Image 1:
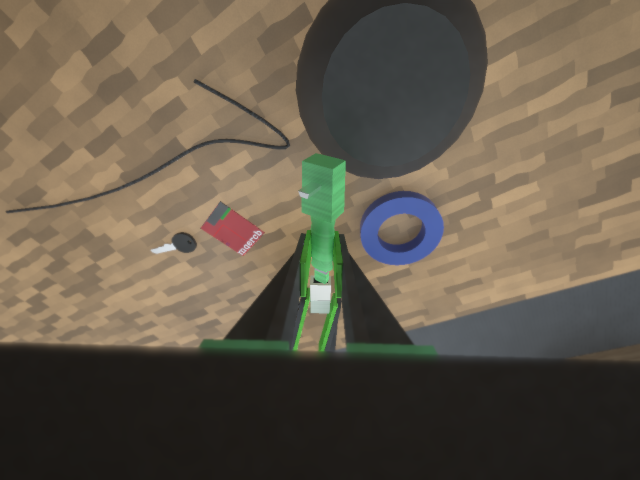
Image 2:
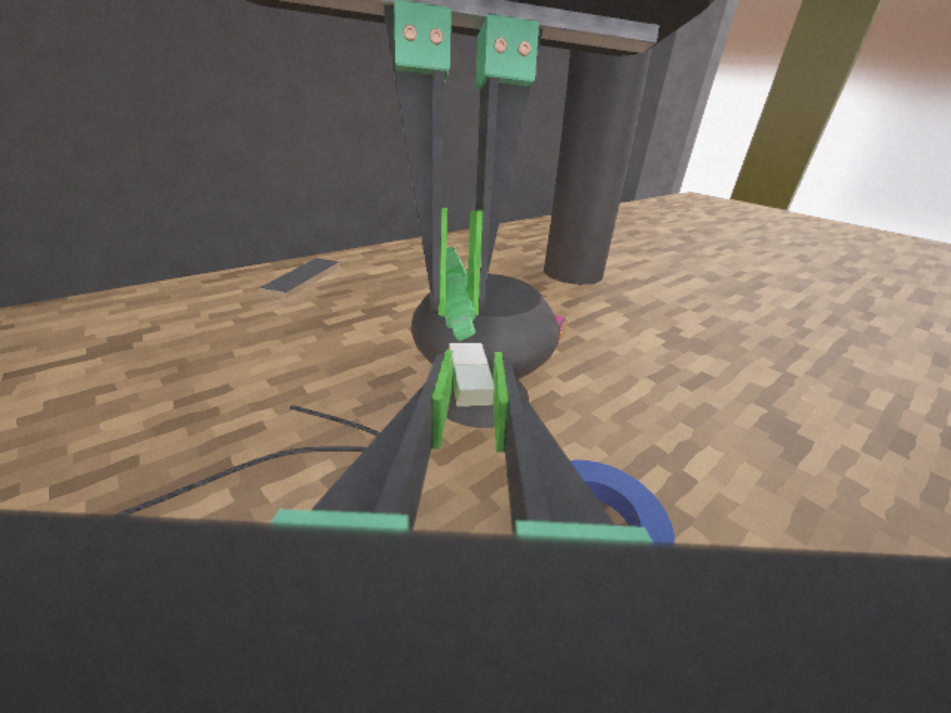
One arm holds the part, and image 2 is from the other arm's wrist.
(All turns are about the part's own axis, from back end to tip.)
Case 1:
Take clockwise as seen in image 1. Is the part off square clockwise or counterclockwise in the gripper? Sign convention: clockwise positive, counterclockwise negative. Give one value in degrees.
+31

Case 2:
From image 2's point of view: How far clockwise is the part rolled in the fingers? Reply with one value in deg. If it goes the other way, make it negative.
-31

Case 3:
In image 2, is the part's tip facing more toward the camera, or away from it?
toward

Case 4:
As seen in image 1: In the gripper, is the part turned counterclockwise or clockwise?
clockwise

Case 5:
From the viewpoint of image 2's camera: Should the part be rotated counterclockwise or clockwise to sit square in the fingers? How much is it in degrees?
clockwise, 31°
